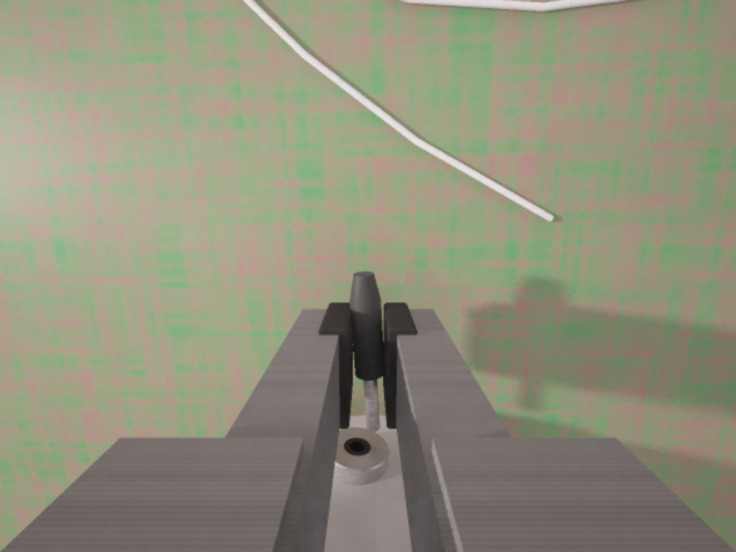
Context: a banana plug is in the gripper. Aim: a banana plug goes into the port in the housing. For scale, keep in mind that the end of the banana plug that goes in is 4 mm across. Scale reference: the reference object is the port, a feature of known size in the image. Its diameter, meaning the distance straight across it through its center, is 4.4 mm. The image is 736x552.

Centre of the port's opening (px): [357, 446]
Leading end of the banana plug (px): [373, 429]
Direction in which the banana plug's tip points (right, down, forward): [0.06, 0.97, 0.24]
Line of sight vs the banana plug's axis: 54°
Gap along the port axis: 3 mm
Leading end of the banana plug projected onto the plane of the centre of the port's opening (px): [372, 439]
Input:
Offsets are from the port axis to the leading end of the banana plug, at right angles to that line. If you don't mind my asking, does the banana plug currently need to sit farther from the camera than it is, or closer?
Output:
closer
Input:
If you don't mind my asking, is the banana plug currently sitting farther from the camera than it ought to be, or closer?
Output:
farther
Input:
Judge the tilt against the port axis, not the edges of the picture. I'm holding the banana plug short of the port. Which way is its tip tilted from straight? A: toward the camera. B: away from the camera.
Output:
B
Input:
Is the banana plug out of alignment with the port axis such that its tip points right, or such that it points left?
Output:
Right
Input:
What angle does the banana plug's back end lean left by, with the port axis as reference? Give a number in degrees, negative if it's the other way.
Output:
8
